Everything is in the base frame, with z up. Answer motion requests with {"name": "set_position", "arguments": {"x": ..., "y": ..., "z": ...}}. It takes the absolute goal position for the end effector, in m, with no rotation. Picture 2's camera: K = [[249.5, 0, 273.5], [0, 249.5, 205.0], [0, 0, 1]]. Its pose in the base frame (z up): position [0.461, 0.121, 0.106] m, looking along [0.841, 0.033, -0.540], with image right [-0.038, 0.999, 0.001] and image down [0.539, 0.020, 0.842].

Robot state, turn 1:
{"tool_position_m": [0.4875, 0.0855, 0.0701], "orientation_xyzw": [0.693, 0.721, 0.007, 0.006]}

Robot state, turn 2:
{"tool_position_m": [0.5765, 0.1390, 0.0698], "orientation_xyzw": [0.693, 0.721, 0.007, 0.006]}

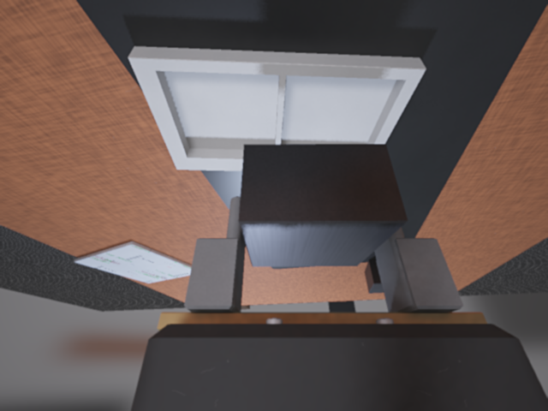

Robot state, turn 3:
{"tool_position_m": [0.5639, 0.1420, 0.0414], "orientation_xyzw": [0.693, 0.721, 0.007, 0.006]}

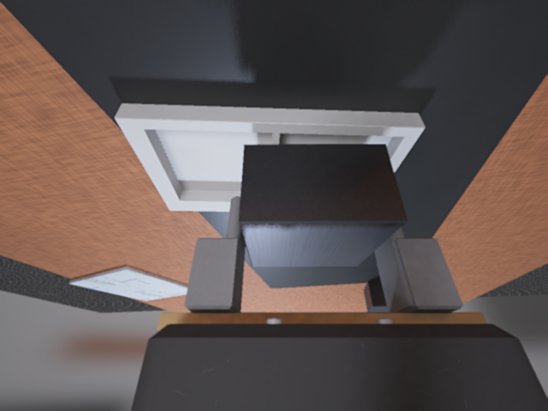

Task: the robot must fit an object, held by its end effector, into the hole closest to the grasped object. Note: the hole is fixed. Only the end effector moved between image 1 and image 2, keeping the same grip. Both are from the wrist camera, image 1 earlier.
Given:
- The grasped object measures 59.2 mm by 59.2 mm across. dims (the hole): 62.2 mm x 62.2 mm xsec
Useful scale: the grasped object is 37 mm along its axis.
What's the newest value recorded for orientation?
[0.693, 0.721, 0.007, 0.006]
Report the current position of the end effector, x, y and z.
[0.5639, 0.1420, 0.0414]
